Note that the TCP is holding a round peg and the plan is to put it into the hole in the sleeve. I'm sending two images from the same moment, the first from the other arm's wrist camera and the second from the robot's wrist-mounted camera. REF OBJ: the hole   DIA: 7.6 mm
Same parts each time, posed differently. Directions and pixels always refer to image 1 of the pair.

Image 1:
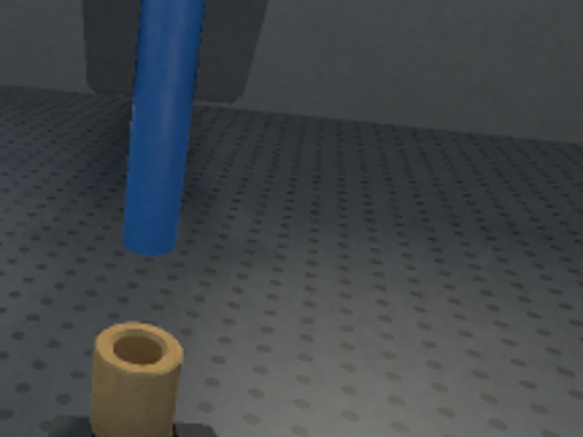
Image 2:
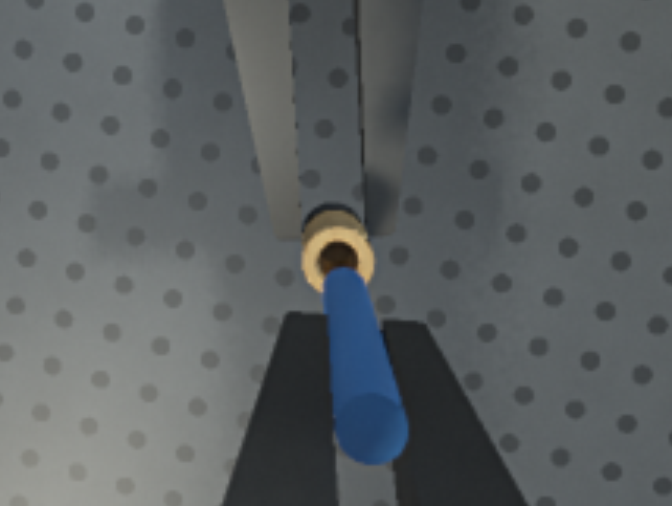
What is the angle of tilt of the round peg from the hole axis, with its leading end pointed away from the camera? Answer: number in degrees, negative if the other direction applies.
0

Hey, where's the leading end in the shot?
(148, 243)

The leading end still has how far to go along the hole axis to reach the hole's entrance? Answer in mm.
17.5 mm

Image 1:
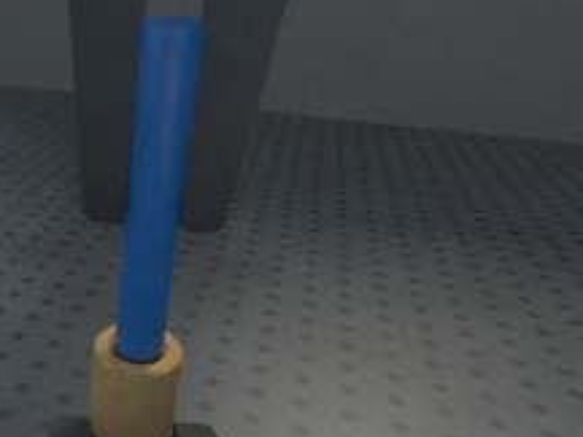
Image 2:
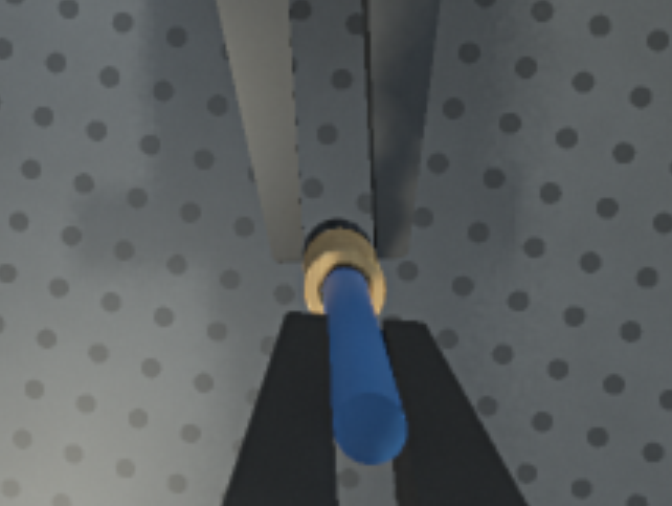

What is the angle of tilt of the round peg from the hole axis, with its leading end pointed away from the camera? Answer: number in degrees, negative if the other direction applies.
0

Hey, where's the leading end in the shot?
(138, 345)

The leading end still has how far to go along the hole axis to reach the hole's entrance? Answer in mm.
0.2 mm

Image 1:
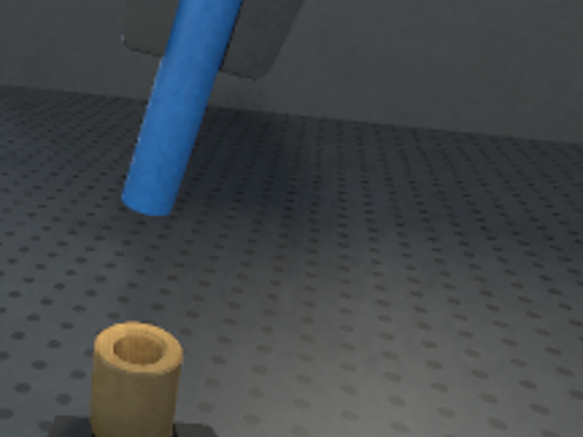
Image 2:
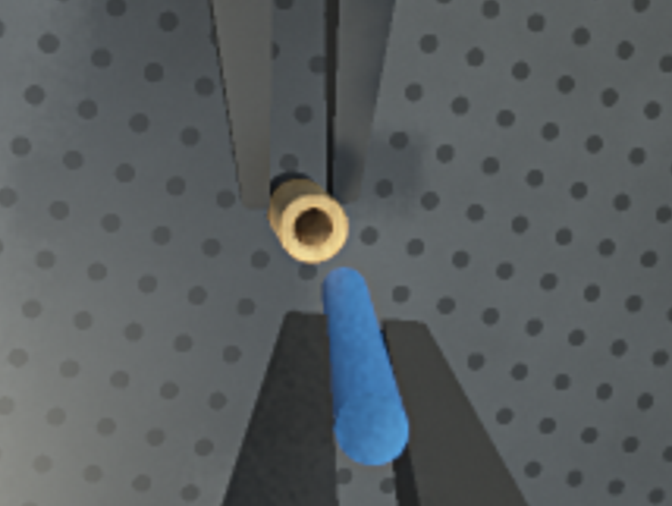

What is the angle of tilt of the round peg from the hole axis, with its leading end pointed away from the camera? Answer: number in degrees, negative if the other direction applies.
1

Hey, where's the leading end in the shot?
(146, 203)

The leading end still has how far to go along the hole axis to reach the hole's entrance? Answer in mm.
21.4 mm

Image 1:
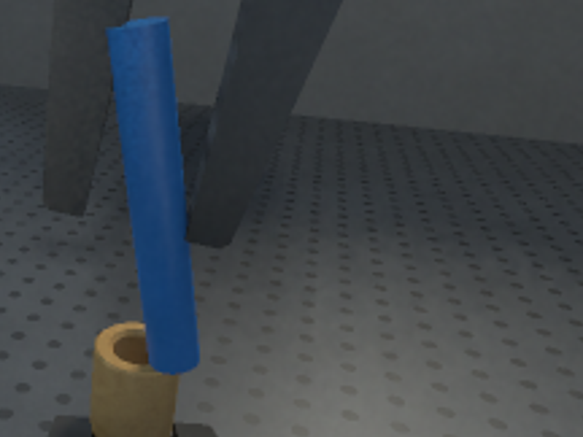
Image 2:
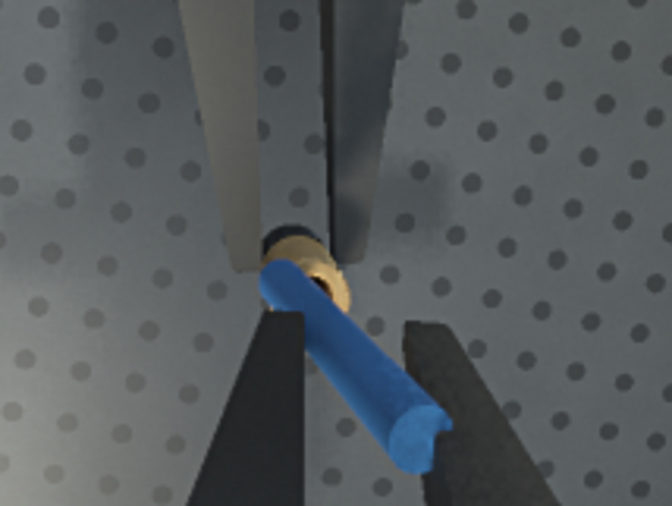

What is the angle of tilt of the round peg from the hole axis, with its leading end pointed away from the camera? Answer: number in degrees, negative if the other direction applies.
-1

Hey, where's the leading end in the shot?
(174, 359)

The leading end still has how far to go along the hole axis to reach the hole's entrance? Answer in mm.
0.9 mm

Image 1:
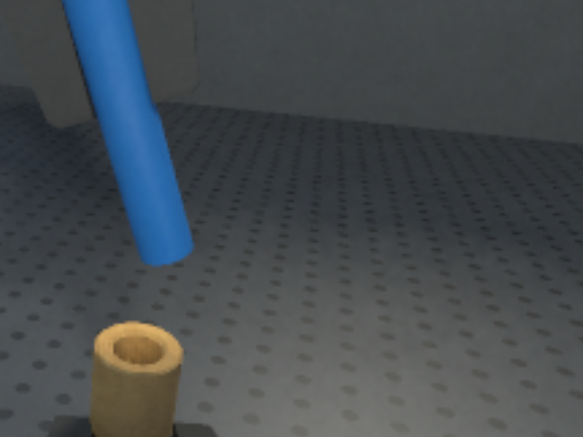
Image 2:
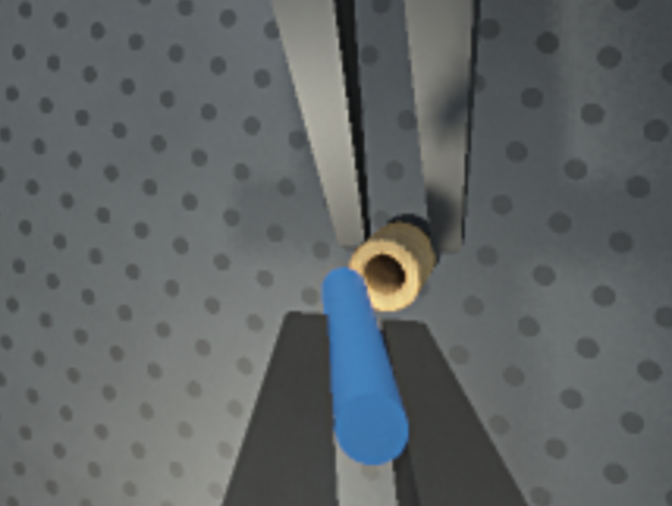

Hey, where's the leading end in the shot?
(166, 250)

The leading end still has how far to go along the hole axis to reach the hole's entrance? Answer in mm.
17.5 mm
